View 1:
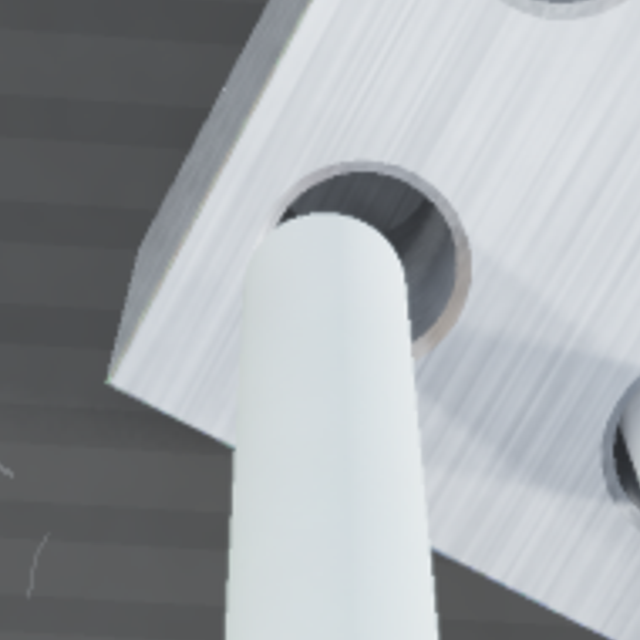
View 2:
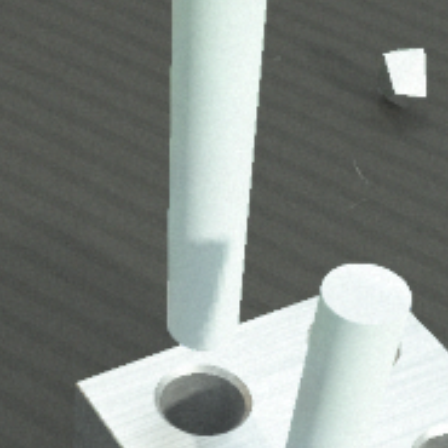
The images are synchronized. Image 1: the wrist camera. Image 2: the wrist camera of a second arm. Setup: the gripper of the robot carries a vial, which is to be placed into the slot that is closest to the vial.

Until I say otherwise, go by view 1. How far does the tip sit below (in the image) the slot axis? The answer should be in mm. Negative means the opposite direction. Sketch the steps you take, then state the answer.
Tip at [324, 285], slot at [362, 269]
Gap along the axis ≈ 14.6 mm
Pushed straight in, it lands at [323, 240]
Its miss has a component of 28.8 px up in the image
Scale that way ≈ 11.75 px/mm
Offset = 28.8 / 11.75 = 2.5 mm
So: -2.5

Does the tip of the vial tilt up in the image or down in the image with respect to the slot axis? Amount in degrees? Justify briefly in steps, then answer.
Tip at [324, 285]
50 mm back along its center line: [330, 594]
If it were straight, that would be at [329, 497]
The difference has a component of 99.9 px down in the image
At about 15.48 px/mm, that's 99.9 / 15.48 = 6.5 mm
Its tail end leans asin(6.5 / 50) = 7° that way, so its tip points up in the image
So: 7° up

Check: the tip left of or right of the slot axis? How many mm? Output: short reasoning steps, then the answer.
Tip at [324, 285], slot at [362, 269]
Gap along the axis ≈ 14.6 mm
Pushed straight in, it lands at [323, 240]
Its miss has a component of 39.1 px left
Scale that way ≈ 12.0 px/mm
Offset = 39.1 / 12.0 = 3.3 mm
So: 3.3 mm left

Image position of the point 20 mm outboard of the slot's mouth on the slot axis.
[367, 334]

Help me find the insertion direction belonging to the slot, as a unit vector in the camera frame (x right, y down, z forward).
[-0.05, -0.37, 0.93]

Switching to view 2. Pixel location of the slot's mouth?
[203, 399]

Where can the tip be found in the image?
[202, 326]

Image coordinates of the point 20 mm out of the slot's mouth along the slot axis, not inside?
[214, 318]

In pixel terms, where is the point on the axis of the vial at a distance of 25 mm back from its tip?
[207, 223]

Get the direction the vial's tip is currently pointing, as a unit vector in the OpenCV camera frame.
[0.03, 0.51, 0.86]

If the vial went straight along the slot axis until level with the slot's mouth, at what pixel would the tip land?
[194, 384]

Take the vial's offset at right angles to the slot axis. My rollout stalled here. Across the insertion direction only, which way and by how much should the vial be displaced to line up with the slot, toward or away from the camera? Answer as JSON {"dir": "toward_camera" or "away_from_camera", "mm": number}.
{"dir": "toward_camera", "mm": 3.6}

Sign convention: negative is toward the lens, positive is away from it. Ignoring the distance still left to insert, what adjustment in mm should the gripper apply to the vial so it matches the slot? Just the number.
-3.6
